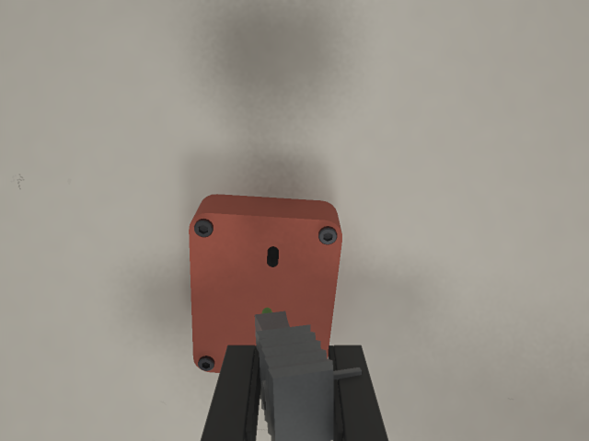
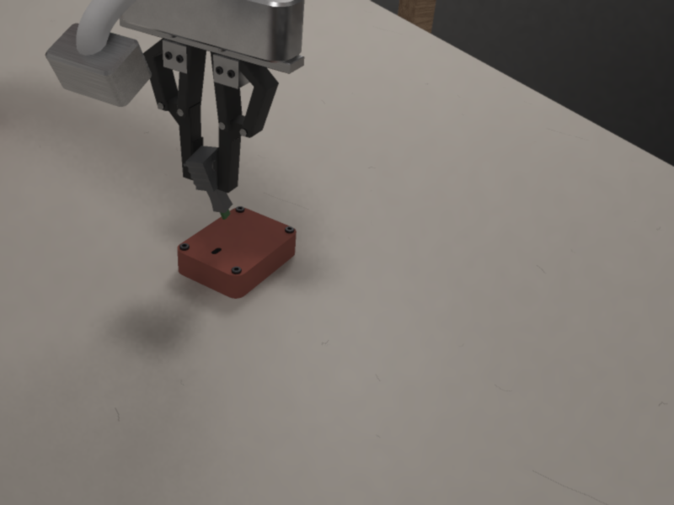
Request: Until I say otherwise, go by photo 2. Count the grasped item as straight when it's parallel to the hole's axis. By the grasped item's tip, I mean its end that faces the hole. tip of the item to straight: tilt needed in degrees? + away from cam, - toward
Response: -3°
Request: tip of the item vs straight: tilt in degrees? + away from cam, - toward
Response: +3°
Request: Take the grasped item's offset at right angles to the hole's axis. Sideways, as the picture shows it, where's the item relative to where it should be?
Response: Too far right
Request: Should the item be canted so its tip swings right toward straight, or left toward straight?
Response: Left
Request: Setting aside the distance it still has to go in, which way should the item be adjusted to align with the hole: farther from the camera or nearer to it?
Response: Nearer
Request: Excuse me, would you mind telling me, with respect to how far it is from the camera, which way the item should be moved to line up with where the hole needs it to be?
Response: Nearer the camera
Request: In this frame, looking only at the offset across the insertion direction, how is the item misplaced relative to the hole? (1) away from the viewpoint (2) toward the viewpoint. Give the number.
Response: 1
